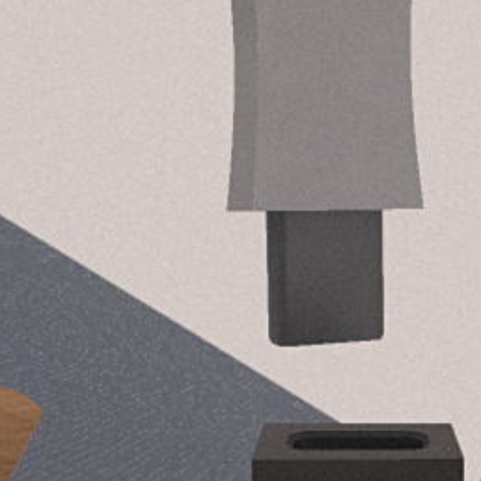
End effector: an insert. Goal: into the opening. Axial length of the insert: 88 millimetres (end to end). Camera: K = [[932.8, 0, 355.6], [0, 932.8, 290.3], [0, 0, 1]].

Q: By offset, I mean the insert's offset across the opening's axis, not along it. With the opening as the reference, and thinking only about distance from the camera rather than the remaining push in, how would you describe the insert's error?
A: Further from the camera than the target
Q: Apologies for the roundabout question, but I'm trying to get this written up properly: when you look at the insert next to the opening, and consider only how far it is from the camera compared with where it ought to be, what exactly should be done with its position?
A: Move it closer to the camera
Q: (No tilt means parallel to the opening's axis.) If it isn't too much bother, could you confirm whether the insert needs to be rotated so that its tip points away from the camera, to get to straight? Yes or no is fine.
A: Yes
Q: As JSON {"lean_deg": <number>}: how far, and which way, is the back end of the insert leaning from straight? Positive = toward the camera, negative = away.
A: {"lean_deg": -2}
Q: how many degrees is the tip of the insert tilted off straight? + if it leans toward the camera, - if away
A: +2°
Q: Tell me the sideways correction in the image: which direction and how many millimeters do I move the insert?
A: Right, 2 mm
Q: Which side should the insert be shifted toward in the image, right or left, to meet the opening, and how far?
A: Right, 2 mm
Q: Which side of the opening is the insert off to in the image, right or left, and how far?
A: Left, 2 mm
